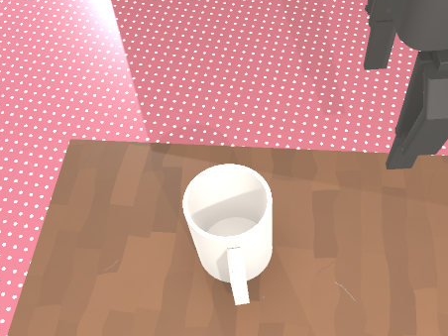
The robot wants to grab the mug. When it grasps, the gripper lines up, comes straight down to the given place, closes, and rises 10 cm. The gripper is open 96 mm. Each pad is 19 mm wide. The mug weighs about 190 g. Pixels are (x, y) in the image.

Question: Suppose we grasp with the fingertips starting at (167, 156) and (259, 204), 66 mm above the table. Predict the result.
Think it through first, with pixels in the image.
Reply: Way in: a finger hits the mug at (266, 192).
Answer: A finger hits the mug on the way in.
